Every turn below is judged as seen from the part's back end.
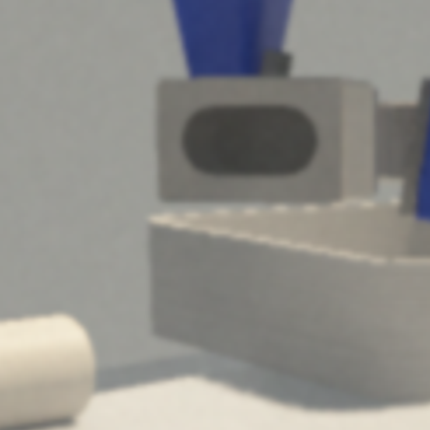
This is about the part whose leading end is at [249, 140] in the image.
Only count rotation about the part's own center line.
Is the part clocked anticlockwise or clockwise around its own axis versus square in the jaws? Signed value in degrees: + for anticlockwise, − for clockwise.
-10.3

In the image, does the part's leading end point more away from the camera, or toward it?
toward

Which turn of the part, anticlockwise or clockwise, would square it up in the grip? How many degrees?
10.3° anticlockwise
